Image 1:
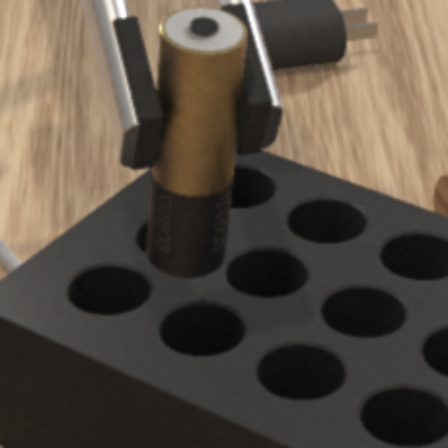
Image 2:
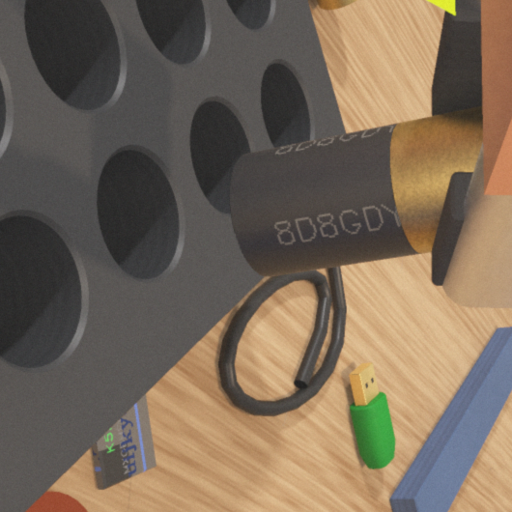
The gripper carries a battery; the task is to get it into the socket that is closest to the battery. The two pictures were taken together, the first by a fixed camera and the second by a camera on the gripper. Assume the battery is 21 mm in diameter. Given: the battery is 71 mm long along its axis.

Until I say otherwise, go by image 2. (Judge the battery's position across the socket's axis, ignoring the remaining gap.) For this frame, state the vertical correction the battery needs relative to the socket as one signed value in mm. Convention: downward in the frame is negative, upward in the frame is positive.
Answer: +3 mm
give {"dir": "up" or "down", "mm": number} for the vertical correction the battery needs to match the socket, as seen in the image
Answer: {"dir": "up", "mm": 3}
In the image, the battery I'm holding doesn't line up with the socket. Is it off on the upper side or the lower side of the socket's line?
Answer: lower
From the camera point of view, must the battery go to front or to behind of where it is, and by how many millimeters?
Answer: To behind, 2 mm
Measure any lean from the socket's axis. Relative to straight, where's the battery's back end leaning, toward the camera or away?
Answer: It's leaning away from the camera.
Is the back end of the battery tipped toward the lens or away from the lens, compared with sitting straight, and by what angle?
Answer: Away from the lens, 6°
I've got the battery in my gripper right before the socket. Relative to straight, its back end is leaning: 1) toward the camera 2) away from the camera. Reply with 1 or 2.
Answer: 2
